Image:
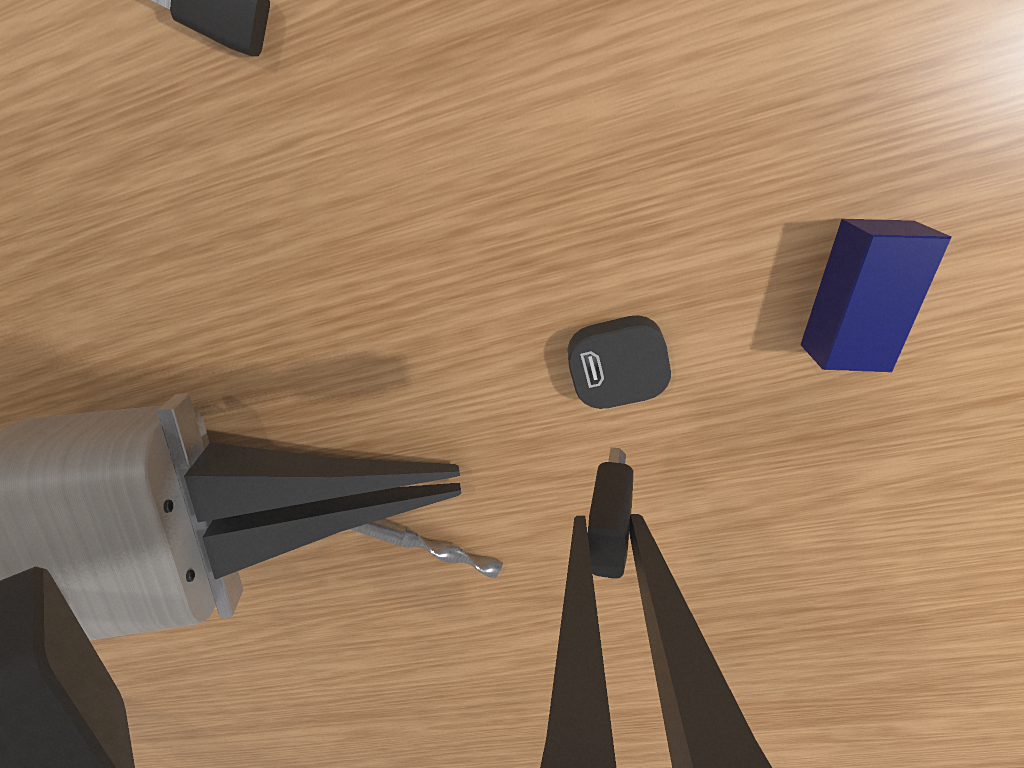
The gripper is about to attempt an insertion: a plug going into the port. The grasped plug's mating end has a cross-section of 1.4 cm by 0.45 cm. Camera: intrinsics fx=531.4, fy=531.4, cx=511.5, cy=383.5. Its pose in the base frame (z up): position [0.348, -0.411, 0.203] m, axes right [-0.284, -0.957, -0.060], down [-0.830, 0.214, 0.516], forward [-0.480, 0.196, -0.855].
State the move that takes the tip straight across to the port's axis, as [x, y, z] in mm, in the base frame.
[-3.4, 3.5, 0.0]
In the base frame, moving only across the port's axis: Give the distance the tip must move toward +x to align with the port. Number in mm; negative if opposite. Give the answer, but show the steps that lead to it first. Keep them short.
Move to the right ≈ -3.2 mm, along [-0.07, -1.00, 0.00]
Move further from the camera ≈ 3.7 mm, along [-1.00, 0.07, 0.00]
x: -3.2 × -0.07 + 3.7 × -1.0 = -3.5 mm
So: -3.5
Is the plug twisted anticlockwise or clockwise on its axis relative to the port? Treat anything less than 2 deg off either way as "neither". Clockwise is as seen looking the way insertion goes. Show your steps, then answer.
Across its tip, its midline runs from (610, 465) to (625, 467)
Matched to the port, that would run from (610, 466) to (625, 465)
So it's rolled about 12° clockwise
So: Clockwise
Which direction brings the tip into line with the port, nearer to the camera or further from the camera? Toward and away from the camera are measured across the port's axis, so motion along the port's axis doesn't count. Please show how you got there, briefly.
Tip at (617, 466), port at (593, 369)
Gap along the axis ≈ 65.3 mm
Pushed straight in, it lands at (599, 360)
Its miss has a component of 8.0 px nearer to the camera
Scale that way ≈ 2.17 px/mm
Offset = 8.0 / 2.17 = 3.7 mm
So: Further
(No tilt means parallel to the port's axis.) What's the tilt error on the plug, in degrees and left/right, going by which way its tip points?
11° right
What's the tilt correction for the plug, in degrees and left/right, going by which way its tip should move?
11° left
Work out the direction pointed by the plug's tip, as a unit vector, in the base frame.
[-0.03, -0.19, -0.98]
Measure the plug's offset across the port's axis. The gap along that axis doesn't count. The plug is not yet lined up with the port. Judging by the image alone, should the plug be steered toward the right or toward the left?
Toward the left
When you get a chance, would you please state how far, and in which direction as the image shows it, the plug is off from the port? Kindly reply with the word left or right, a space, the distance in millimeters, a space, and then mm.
right 3.2 mm
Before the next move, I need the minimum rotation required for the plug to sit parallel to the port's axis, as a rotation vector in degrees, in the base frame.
[11, -2, 0]
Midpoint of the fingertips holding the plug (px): (607, 523)
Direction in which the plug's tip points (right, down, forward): [0.25, -0.52, 0.82]
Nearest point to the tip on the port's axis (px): (608, 477)
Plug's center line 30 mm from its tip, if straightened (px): (631, 545)
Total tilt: 11 deg
